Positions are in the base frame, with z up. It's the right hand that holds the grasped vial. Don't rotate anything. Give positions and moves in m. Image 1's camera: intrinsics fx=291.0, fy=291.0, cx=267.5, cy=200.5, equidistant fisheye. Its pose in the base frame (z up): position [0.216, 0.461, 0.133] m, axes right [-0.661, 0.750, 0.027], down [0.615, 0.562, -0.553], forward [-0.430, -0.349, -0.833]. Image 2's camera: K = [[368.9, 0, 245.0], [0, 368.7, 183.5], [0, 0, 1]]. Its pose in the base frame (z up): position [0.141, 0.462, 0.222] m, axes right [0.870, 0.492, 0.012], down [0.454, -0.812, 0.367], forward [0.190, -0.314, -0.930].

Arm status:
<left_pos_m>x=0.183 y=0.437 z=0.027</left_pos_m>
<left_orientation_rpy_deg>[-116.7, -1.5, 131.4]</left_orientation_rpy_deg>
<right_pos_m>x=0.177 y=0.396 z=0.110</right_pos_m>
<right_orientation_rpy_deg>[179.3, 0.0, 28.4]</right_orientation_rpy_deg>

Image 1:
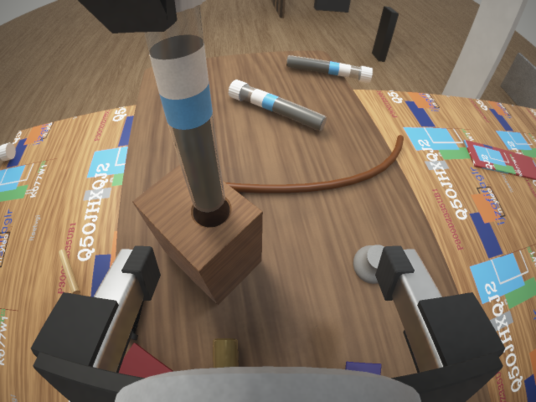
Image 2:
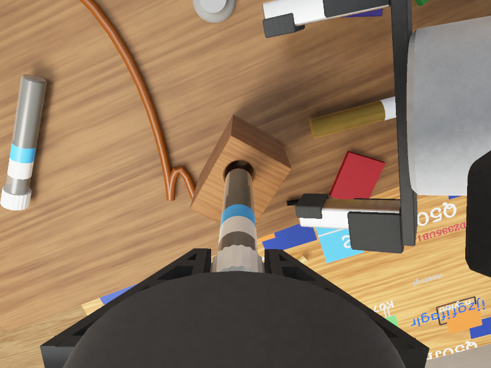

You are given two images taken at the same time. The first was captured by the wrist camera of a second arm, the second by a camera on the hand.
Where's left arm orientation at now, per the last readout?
[-116.7, -1.5, 131.4]
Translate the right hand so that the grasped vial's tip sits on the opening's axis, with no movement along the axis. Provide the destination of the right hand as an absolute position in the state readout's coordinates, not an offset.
x=0.177 y=0.396 z=0.110
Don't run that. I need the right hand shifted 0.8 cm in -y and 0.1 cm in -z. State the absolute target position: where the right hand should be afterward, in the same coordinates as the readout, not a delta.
x=0.177 y=0.388 z=0.109
